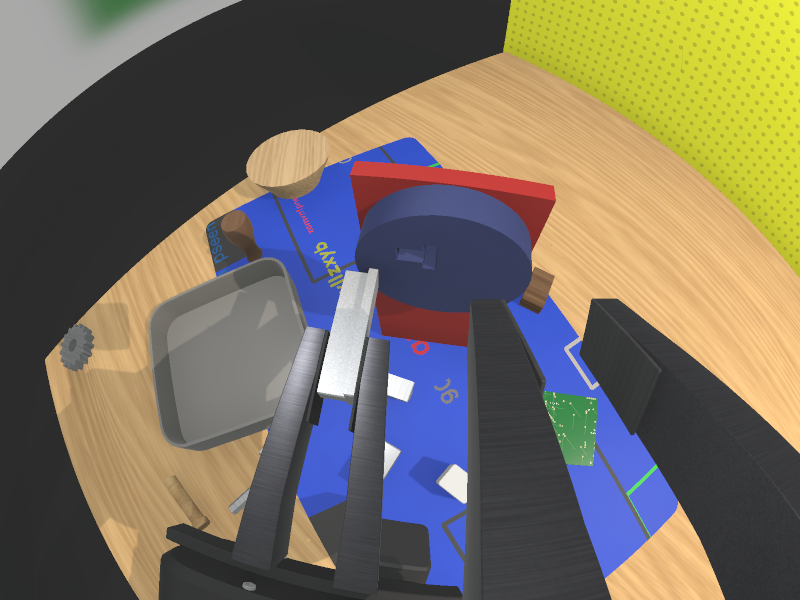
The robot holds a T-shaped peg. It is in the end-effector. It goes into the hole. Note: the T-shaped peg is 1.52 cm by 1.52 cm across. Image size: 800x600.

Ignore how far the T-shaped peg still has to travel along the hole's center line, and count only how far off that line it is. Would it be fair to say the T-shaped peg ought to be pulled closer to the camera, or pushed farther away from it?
pulled

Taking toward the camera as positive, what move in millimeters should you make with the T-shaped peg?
24.5 mm

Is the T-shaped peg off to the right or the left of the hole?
It's off to the left.

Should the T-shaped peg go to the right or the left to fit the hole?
It should go to the right.

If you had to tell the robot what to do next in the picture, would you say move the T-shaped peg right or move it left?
I'd say move it right.

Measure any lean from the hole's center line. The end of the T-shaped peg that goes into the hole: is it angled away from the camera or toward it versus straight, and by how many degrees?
Away from the camera, 5°
